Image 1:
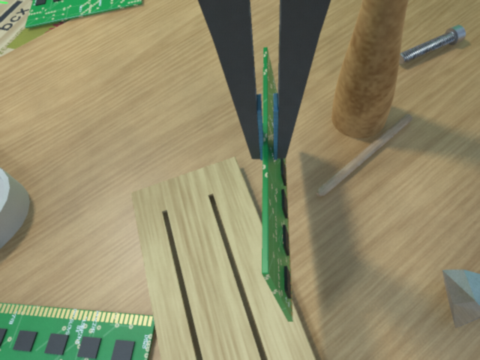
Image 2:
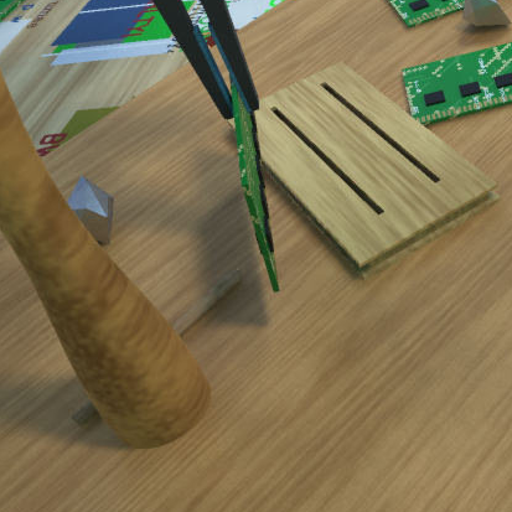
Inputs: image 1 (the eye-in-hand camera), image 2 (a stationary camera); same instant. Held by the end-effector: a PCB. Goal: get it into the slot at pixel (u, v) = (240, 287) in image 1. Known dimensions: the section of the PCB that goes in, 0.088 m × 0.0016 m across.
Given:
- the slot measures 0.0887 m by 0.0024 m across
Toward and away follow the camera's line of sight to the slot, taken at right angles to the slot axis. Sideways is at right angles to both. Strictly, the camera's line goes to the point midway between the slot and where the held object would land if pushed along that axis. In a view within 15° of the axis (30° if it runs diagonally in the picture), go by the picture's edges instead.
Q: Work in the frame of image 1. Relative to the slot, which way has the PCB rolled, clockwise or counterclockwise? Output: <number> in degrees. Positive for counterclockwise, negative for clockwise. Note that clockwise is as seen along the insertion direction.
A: -19.6
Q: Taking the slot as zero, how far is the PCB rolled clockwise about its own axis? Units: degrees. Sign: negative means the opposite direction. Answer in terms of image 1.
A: 19.6
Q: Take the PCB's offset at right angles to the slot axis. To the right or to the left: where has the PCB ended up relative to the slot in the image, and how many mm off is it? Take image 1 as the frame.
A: To the right, 24 mm
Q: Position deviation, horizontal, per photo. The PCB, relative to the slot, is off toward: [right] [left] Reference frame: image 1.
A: Right
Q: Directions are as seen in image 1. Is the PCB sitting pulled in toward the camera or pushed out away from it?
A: Pushed out away from the camera, 25 mm.
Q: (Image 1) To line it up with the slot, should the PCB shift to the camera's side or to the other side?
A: the camera's side
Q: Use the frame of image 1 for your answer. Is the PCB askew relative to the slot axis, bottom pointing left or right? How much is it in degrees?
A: Right, 6.0°
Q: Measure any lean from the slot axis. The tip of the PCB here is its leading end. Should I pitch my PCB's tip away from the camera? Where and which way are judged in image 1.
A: Yes.
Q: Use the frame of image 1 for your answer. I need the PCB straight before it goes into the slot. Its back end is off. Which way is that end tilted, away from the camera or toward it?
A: Away from the camera.
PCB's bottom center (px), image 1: (286, 205)
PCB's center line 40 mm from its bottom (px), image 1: (266, 136)
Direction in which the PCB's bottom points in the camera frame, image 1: [0.25, 0.58, 0.78]
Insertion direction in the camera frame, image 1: [0.13, 0.51, 0.85]
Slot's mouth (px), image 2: (322, 155)
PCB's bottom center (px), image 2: (263, 192)
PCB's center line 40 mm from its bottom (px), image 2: (234, 91)
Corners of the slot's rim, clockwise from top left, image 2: (271, 110), (276, 107), (382, 209), (376, 213)
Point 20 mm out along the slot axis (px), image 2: (304, 109)
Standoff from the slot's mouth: 12 mm
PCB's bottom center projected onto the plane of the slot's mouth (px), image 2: (275, 220)
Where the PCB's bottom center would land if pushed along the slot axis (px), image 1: (286, 218)
